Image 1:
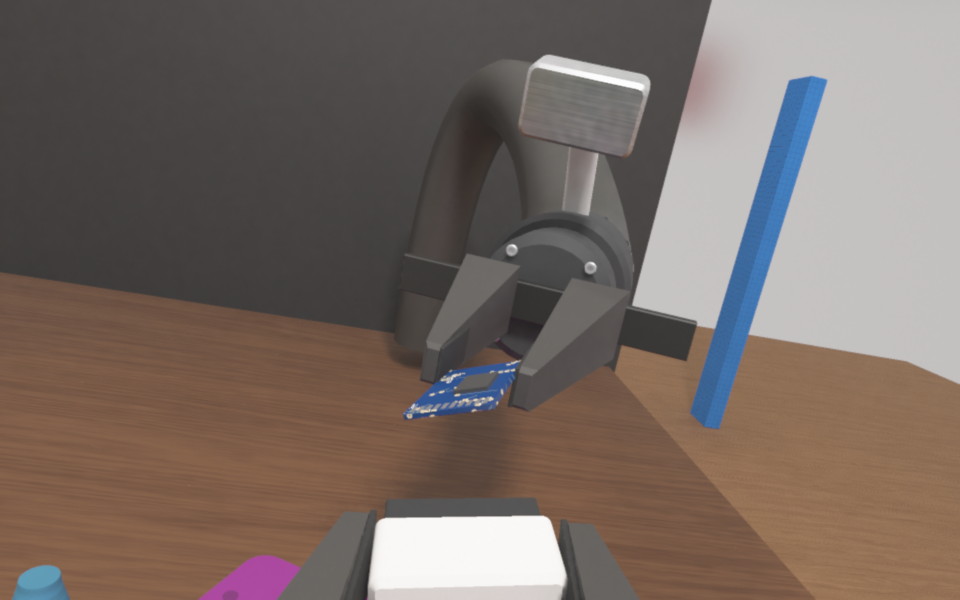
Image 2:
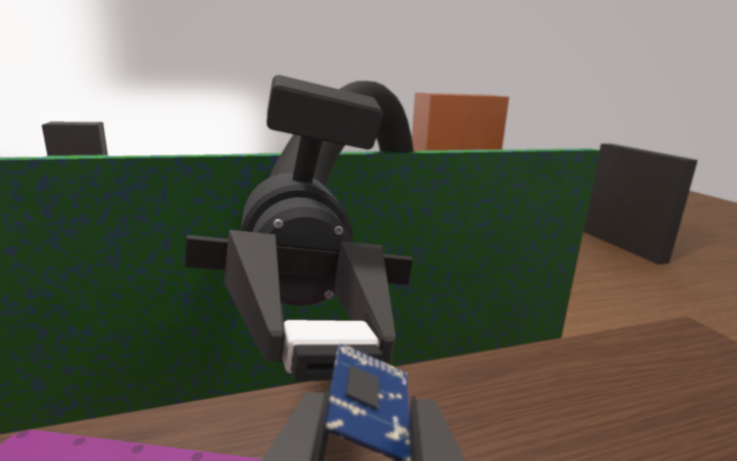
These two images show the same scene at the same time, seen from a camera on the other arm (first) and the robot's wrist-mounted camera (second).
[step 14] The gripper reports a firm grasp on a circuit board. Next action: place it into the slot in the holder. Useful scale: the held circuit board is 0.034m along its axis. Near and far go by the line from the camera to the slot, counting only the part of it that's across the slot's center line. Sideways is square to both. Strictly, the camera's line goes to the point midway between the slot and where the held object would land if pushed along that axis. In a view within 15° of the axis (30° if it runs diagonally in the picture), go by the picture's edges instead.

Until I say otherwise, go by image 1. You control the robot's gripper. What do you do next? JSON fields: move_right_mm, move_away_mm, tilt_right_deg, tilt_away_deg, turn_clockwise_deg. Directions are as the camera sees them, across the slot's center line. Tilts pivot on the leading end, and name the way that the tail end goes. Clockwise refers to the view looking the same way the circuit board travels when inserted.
{"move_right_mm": 1.2, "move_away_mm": 13.9, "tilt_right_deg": -19, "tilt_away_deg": -8, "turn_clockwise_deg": -16}

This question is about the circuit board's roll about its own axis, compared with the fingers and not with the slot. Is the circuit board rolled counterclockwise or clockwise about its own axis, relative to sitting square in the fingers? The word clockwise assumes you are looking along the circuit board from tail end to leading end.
clockwise
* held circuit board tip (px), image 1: [447, 411]
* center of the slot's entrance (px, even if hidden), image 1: [461, 517]
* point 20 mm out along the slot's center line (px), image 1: [456, 462]
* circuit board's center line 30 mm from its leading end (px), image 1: [481, 372]
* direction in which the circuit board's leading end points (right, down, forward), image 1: [-0.26, 0.19, -0.95]
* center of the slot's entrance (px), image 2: [340, 367]
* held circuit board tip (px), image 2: [372, 359]
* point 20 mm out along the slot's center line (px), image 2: [357, 402]
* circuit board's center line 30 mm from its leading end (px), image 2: [368, 432]
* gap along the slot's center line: 19.3 mm
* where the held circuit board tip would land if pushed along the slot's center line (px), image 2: [353, 330]
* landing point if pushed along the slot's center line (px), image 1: [450, 459]

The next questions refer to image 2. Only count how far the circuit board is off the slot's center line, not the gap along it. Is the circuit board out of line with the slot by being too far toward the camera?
Yes

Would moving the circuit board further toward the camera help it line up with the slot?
No
